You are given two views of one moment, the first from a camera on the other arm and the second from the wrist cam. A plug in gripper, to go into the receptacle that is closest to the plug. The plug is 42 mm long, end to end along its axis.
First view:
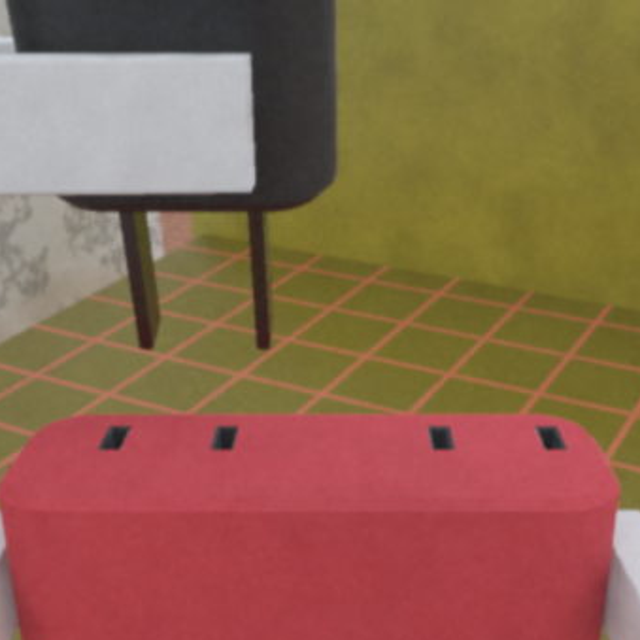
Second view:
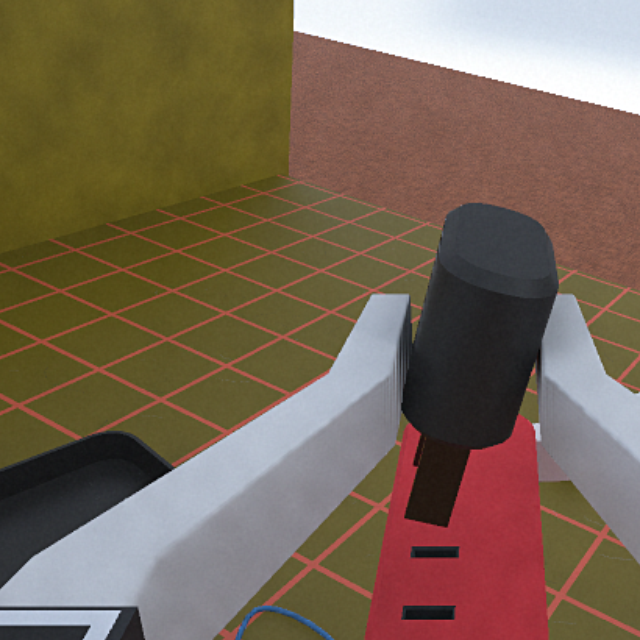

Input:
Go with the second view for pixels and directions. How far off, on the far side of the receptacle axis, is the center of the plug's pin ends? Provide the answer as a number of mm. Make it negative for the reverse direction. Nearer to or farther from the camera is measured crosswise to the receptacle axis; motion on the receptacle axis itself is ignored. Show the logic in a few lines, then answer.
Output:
The second view: tip at (429, 493), receptacle at (431, 580)
The first view: tip at (208, 336), receptacle at (169, 437)
Let g be the gap along the axis, d the offset away from the second view's camera, and s the offset to the right in the second view
s ≈ 0.1 mm
In the second view it looks 12.3 mm out along the axis: 0.74 g + 0.67 d = 12.3
In the first view it looks 5.1 mm across the axis (right is positive): 1.0 d - 0.08 s = 5.1
Solving: g = 12.0 mm, d = 5.1 mm
Final answer: 5.1
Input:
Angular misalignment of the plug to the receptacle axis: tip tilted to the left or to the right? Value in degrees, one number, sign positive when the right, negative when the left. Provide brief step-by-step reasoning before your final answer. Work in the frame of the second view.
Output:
Tip at (429, 493)
30 mm back along its center line: (479, 318)
If it were straight, that would be at (422, 311)
The difference has a component of 57.0 px to the right
At about 7.37 px/mm, that's 57.0 / 7.37 = 7.7 mm
Its rear end leans asin(7.7 / 30) = 15° that way, so its tip points to the left
Final answer: -15
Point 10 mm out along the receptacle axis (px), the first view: (163, 354)
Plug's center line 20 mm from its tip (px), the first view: (190, 160)
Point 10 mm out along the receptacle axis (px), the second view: (429, 526)
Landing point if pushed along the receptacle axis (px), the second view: (431, 557)
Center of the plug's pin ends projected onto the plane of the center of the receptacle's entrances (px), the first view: (214, 436)
